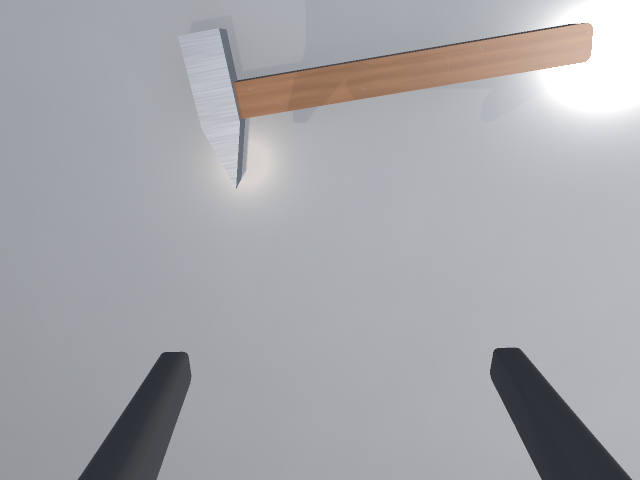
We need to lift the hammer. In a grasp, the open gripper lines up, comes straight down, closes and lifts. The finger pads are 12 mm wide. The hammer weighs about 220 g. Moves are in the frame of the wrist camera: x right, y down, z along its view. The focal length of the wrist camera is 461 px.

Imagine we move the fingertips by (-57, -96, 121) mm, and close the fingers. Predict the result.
It's held firmly, and lifts cleanly.

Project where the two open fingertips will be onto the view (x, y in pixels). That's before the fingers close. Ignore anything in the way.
(147, 122) and (299, 121)
